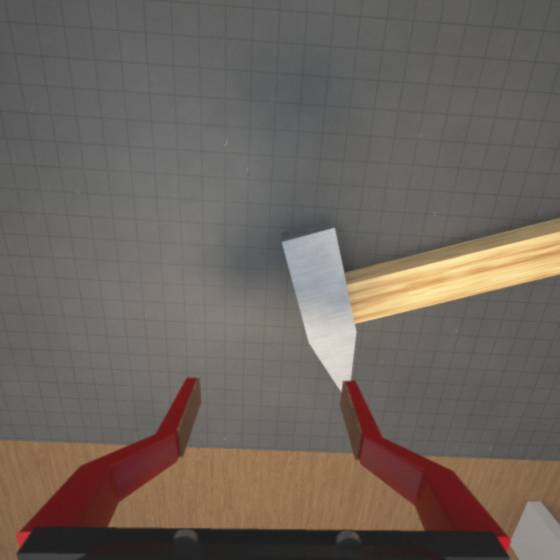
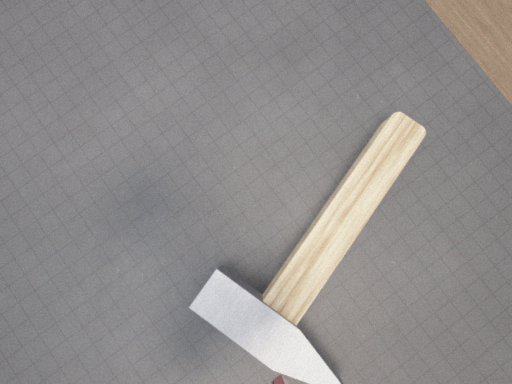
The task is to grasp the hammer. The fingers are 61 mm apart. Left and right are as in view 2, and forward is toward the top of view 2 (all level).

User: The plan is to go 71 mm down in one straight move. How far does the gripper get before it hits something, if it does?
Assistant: About 58 mm
